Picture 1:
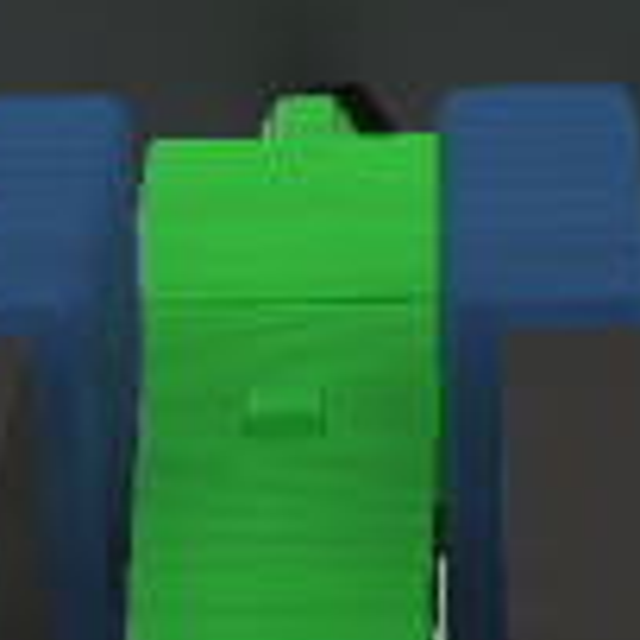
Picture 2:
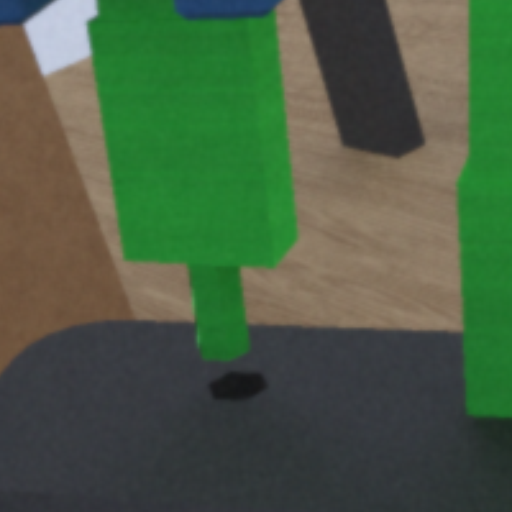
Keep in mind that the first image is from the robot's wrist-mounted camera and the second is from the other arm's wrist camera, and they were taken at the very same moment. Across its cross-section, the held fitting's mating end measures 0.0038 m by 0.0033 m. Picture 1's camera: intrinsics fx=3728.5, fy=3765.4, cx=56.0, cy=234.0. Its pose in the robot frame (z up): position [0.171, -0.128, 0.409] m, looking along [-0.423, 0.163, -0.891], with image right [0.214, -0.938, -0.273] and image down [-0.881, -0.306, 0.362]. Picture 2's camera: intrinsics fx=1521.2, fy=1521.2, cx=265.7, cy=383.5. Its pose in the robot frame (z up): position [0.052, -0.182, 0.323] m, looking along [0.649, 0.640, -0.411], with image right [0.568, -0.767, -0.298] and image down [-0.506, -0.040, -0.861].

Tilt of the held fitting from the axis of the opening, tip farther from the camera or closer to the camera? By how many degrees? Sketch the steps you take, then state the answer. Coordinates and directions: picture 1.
If it were straight, the held fitting would be seen about 19° from end-on
It's seen about 18° from end-on
Its tail end leans 19 - 18 = 1° closer to the camera, so its tip points farther from the camera
Answer: farther, 1 deg

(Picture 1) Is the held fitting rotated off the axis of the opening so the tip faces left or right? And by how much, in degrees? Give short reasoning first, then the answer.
Tip at [308, 138]
30 mm back along its center line: [291, 457]
If it were straight, that would be at [300, 481]
The difference has a component of 9.4 px left
At about 34.37 px/mm, that's 9.4 / 34.37 = 0.3 mm
Its tail end leans asin(0.3 / 30) = 1° that way, so its tip points right
Answer: right, 1 deg

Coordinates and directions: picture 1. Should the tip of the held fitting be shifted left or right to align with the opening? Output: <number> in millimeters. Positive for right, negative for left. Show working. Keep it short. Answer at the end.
Tip at [308, 138], opening at [336, 133]
Gap along the axis ≈ 2.4 mm
Pushed straight in, it lands at [308, 116]
Its miss has a component of 27.5 px left
Scale that way ≈ 26.87 px/mm
Offset = 27.5 / 26.87 = 1.0 mm
Answer: 1.0
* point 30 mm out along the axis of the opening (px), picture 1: [335, 469]
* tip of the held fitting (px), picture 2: [224, 349]
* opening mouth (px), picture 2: [238, 385]
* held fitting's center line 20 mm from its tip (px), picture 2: [186, 61]
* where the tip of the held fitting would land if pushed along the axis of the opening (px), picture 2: [228, 379]

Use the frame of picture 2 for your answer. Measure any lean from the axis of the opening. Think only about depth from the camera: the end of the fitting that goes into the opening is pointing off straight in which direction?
Toward the camera

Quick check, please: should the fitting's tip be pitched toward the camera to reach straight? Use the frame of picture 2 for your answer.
No
